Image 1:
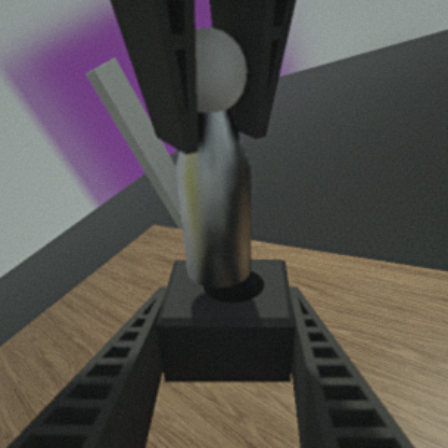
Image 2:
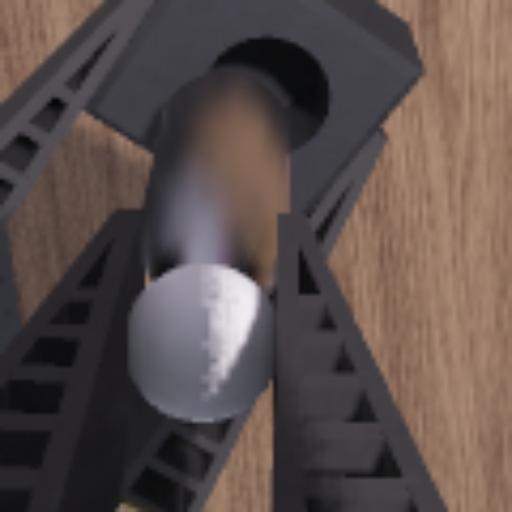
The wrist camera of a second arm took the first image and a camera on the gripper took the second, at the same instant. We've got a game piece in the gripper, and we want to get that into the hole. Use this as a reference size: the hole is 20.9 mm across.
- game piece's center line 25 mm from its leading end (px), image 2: (216, 209)
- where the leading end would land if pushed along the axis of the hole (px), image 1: (220, 293)
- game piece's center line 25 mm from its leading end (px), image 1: (215, 196)
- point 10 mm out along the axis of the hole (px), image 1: (233, 258)
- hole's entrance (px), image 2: (265, 98)
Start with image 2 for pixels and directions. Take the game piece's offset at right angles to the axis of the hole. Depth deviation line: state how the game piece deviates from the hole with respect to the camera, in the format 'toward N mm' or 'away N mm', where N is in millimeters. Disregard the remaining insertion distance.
away 1.9 mm
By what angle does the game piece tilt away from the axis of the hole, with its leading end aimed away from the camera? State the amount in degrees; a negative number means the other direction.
-2
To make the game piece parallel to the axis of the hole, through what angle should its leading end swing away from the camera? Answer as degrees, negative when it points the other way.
2
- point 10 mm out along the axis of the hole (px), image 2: (266, 122)
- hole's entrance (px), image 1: (233, 284)
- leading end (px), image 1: (219, 269)
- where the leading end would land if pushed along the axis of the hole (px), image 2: (225, 108)
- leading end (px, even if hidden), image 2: (224, 131)
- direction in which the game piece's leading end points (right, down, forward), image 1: [0.02, 0.81, 0.59]
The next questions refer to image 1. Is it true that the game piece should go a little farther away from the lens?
Yes
